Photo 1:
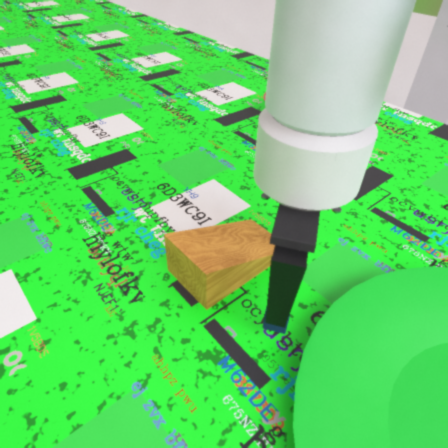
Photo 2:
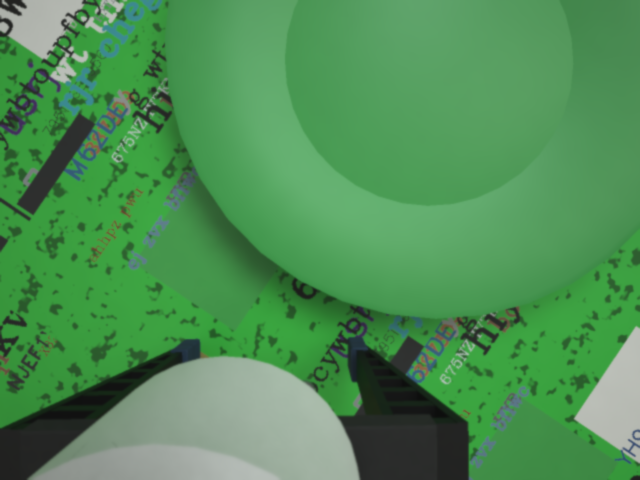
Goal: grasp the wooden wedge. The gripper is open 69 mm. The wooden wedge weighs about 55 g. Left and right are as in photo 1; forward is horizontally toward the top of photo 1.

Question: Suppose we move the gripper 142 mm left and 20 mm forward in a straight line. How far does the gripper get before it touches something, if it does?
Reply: About 16 mm
